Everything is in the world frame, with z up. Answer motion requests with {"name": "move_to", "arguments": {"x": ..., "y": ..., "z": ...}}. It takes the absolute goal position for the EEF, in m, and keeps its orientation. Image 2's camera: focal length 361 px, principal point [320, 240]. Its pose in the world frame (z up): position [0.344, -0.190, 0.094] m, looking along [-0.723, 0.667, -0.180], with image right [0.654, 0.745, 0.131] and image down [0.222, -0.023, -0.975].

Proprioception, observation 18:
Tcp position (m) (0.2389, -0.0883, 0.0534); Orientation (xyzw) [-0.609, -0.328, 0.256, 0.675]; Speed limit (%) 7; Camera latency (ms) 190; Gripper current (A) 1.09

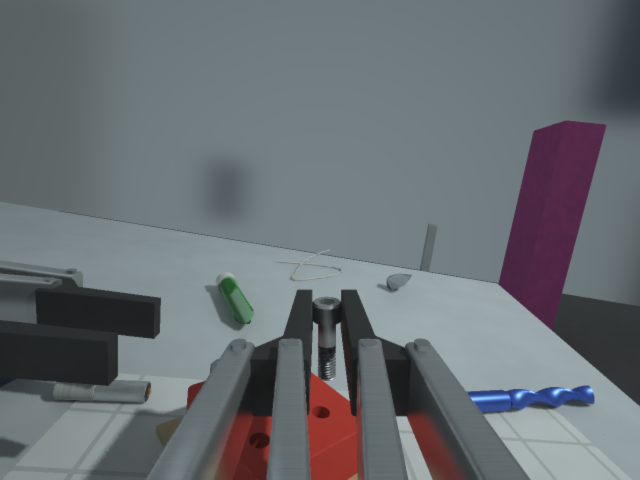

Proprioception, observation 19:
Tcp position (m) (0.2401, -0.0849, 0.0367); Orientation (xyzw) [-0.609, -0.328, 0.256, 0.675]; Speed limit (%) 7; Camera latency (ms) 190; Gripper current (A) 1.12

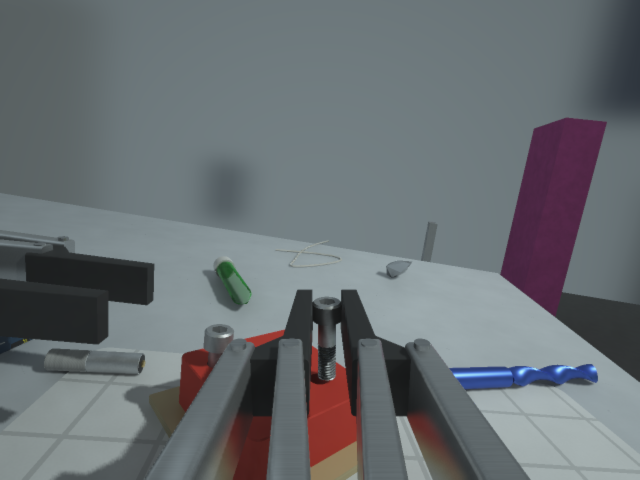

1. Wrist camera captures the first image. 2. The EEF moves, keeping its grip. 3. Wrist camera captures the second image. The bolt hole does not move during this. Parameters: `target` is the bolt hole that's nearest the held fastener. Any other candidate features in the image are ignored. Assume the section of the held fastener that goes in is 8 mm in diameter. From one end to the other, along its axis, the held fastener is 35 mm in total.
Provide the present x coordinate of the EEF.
0.2401
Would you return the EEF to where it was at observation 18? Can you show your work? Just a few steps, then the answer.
Now at (0.2401, -0.0849, 0.0367)
Move by (-0.0012, -0.0034, 0.0167)
x: 0.2401 - 0.0012 = 0.2389
y: -0.0849 - 0.0034 = -0.0883
z: 0.0367 + 0.0167 = 0.0534
=> {"name": "move_to", "arguments": {"x": 0.2389, "y": -0.0883, "z": 0.0534}}
